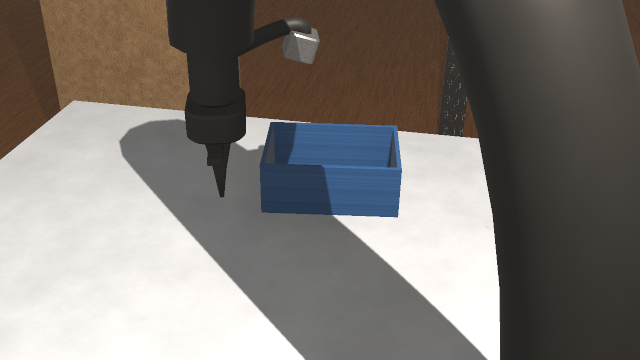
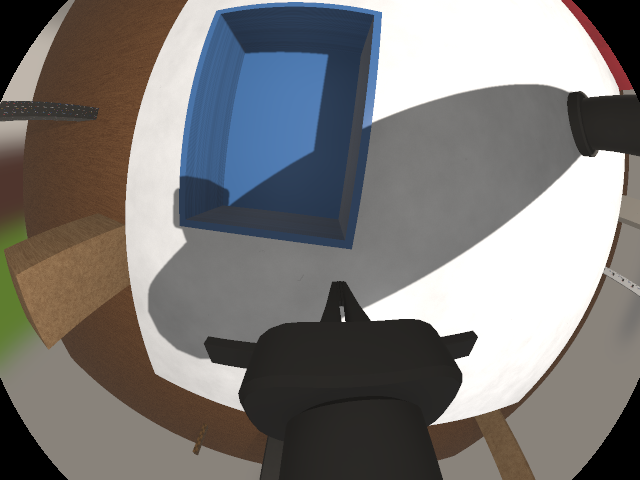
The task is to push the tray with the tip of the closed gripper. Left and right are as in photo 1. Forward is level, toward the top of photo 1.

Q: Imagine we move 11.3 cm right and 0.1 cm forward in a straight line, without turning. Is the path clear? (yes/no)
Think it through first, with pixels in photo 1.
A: Path of the gripper's tip: (222, 195) to (341, 196)
Height above the table: 1.9 cm to 1.9 cm
After 3.1 cm, a finger hits the tray at (260, 162).
Answer: no
